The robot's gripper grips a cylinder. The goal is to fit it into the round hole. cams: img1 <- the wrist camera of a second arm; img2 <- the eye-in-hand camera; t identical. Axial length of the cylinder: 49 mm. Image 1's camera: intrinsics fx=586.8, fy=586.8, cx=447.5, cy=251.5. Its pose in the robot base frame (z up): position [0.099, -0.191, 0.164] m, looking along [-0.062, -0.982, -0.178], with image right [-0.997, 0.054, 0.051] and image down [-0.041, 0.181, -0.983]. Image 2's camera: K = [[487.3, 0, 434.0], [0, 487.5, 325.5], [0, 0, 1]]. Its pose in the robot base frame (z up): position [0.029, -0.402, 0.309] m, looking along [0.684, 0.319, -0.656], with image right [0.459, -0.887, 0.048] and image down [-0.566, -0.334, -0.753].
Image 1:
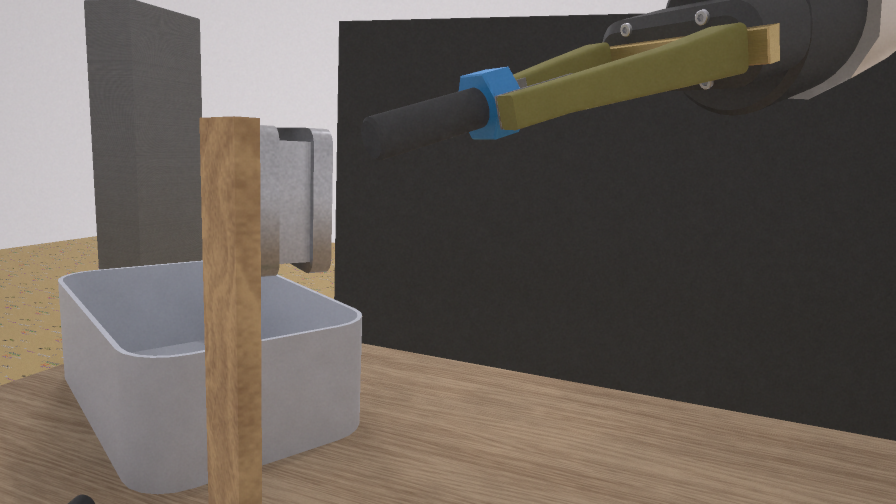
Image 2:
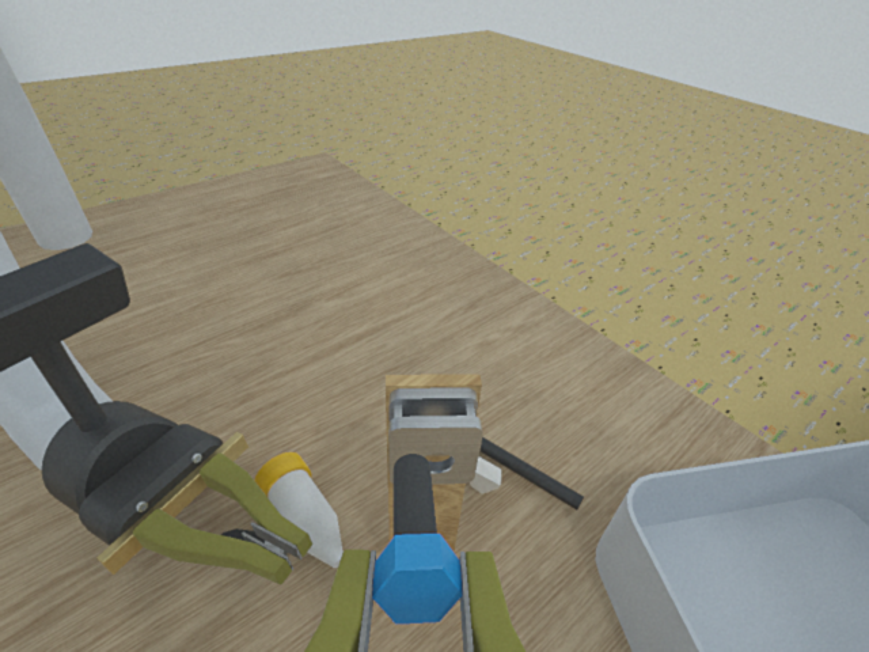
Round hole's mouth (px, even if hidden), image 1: (306, 210)
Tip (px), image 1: (370, 139)
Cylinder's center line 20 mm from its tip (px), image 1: (429, 122)
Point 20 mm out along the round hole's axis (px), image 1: (369, 208)
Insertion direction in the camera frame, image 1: [-0.83, 0.06, -0.55]
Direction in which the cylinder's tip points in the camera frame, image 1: [-0.80, 0.35, -0.48]
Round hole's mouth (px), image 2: (437, 463)
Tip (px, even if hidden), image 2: (411, 466)
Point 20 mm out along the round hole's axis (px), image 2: (440, 511)
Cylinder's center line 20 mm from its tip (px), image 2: (414, 510)
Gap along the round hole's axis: 14.5 mm
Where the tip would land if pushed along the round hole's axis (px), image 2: (410, 431)
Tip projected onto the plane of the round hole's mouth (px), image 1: (321, 137)
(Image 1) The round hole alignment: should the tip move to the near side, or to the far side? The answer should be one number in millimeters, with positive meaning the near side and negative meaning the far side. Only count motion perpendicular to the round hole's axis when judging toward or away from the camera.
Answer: -11.9
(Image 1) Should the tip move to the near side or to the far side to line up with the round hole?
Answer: Far side
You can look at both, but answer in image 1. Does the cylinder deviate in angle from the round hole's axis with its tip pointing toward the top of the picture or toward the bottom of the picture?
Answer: Down
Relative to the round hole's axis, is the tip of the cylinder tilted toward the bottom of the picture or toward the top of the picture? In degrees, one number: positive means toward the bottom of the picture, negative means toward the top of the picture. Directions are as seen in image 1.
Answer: 18
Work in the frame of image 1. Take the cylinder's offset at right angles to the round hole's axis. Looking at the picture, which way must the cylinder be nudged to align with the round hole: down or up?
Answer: Down
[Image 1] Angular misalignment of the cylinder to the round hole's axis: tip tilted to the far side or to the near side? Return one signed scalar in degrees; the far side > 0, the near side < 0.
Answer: 1
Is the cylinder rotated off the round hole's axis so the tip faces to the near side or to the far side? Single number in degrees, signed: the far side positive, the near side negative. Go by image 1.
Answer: 1
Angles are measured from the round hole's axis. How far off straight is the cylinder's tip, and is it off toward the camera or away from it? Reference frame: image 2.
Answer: 17°, away from the camera
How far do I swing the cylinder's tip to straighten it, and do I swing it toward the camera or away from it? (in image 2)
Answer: 17°, toward the camera
